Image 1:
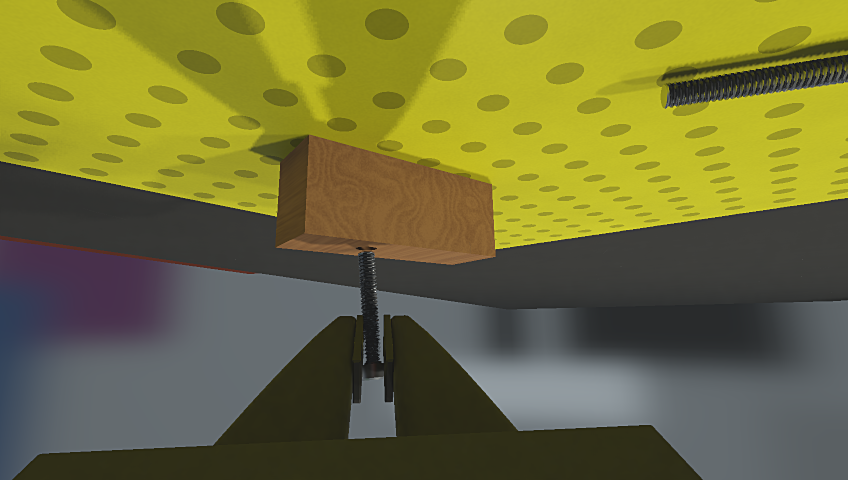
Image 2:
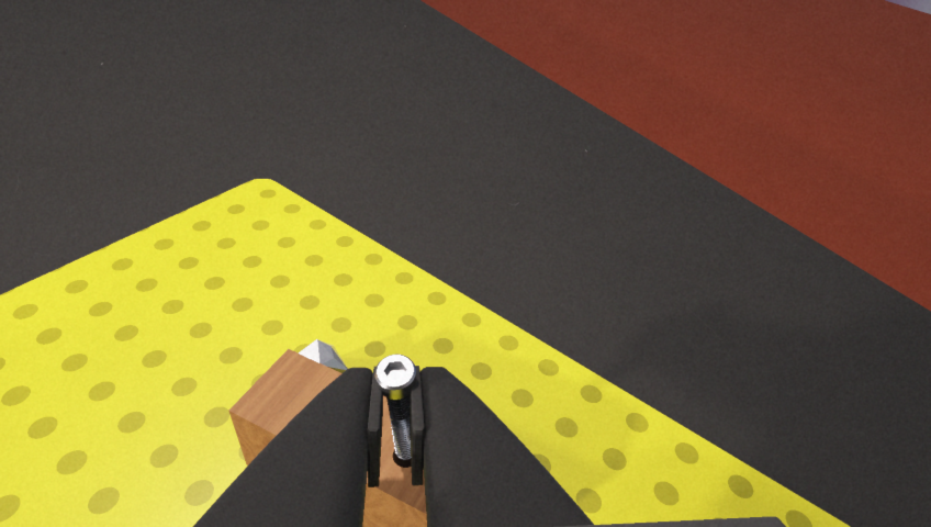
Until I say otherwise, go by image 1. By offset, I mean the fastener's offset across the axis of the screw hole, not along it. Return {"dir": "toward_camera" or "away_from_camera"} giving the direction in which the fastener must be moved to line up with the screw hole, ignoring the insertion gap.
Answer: {"dir": "toward_camera"}

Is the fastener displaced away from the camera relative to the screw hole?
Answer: Yes

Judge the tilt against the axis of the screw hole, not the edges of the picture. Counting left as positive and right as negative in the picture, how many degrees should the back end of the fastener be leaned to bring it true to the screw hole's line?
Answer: 4°

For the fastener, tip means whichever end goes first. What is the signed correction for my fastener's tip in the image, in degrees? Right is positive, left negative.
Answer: 4°

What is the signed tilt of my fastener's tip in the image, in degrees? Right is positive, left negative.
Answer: -4°

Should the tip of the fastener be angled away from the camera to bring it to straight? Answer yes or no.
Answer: no

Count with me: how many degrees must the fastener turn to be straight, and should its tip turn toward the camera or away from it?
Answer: 7 degrees, toward the camera.
